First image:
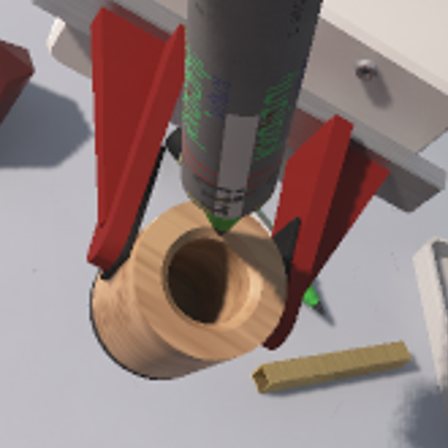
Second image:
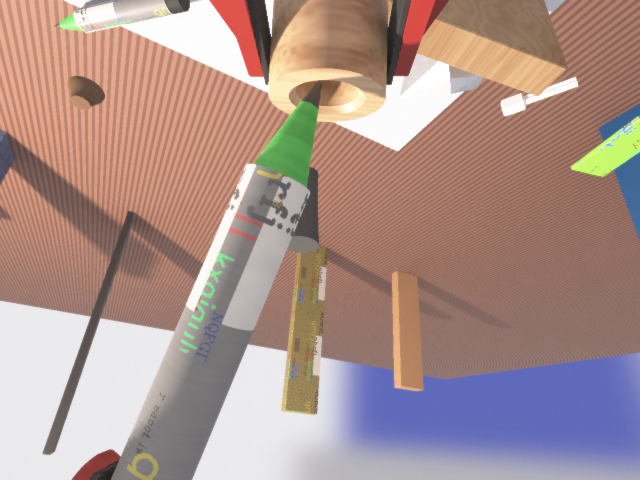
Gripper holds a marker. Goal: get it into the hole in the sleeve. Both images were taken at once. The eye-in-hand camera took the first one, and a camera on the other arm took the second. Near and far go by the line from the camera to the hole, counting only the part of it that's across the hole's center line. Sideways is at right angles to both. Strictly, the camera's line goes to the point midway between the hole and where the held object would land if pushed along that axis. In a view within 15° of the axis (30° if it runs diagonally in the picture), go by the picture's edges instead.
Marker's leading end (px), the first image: (220, 231)
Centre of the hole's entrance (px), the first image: (212, 279)
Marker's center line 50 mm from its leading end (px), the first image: (240, 98)
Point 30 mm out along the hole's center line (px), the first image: (279, 241)
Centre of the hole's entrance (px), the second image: (326, 99)
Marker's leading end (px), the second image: (319, 83)
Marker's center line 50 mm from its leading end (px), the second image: (237, 276)
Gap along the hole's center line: 0.4 mm
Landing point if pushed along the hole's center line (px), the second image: (319, 81)
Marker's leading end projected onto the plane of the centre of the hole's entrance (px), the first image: (219, 232)
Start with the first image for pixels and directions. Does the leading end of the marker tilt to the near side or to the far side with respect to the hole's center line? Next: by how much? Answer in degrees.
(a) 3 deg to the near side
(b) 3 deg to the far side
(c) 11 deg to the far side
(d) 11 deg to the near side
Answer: c
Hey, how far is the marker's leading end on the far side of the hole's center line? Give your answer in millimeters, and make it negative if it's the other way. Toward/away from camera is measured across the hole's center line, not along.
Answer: 6.4
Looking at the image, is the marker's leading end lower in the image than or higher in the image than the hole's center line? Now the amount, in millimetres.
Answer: Higher, 6.8 mm
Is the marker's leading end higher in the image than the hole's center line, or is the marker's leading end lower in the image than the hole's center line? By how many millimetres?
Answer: Higher, 6.8 mm
